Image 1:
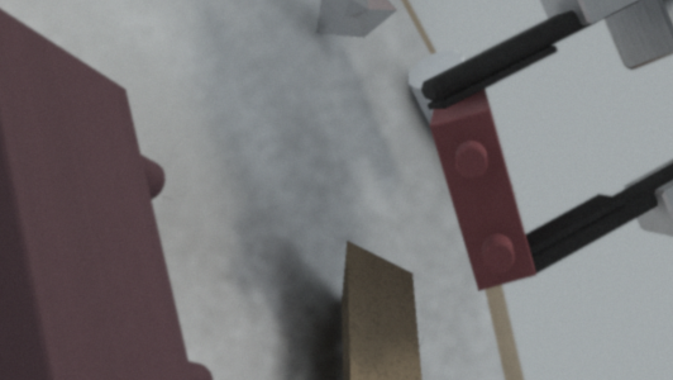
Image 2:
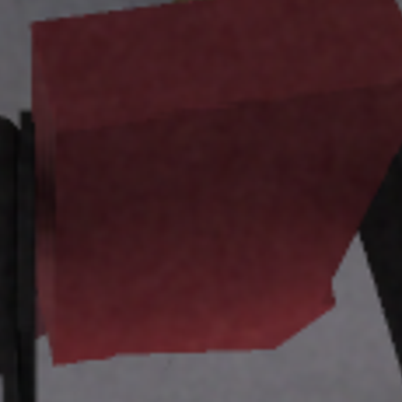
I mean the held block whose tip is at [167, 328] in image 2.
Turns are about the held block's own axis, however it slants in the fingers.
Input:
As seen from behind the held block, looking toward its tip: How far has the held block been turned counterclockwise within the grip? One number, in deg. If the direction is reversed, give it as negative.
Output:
10

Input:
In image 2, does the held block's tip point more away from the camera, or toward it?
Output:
Away

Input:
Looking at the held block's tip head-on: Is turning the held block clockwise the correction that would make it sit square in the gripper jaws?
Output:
No
